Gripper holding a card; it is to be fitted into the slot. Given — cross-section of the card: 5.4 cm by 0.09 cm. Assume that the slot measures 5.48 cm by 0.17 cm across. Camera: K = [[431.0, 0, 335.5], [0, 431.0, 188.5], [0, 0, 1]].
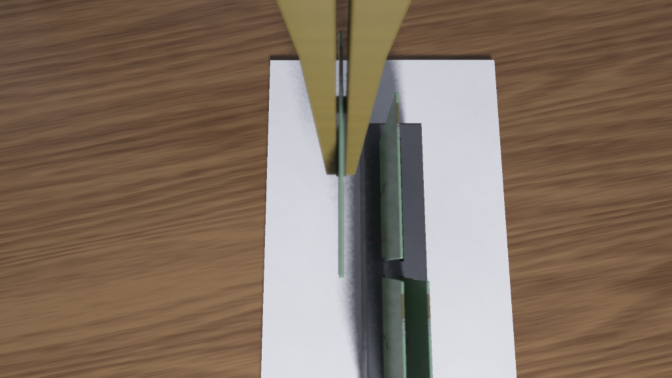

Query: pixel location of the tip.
[339, 205]
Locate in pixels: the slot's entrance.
[400, 197]
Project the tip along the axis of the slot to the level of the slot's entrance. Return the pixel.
[338, 209]
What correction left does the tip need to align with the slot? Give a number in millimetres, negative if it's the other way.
-27
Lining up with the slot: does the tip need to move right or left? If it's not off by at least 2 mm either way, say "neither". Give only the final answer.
Right
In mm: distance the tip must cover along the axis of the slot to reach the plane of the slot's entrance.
Can't tell exactly when looking along the axis: roughly 4 to 24 mm. A look from the side would settle it.
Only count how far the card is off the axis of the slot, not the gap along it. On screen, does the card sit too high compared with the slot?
No
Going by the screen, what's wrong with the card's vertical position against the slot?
It's low
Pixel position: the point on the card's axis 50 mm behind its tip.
[340, 181]
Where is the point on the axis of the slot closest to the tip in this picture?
[404, 193]
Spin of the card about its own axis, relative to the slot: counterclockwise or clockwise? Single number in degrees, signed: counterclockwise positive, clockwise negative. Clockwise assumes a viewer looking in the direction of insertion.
0
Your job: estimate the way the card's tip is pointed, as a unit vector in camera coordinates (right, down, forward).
[0.00, 0.18, 0.98]
